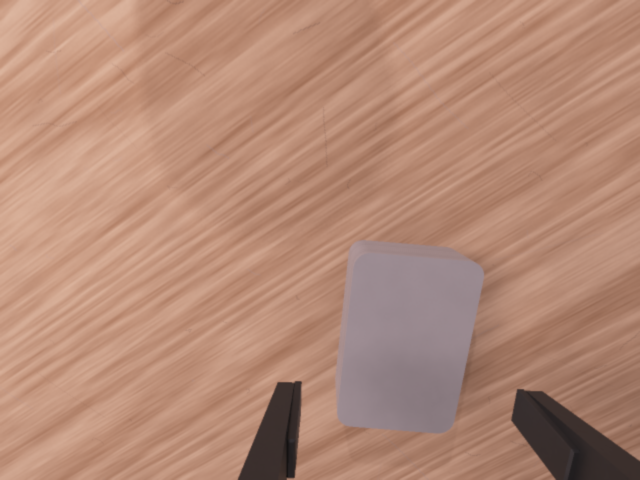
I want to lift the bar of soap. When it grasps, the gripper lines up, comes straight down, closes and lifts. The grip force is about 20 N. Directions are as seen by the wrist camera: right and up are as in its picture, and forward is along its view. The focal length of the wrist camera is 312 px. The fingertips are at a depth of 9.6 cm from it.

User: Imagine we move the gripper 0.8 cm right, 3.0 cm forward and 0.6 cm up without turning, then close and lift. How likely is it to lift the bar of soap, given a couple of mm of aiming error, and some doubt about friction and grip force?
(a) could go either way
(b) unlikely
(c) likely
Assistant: a

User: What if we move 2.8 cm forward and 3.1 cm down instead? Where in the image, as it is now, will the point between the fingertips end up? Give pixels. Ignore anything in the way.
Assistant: [387, 441]

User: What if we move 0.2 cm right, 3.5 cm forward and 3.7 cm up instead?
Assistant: [388, 268]

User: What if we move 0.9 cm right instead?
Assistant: [436, 400]

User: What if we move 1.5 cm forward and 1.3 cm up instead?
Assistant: [395, 341]
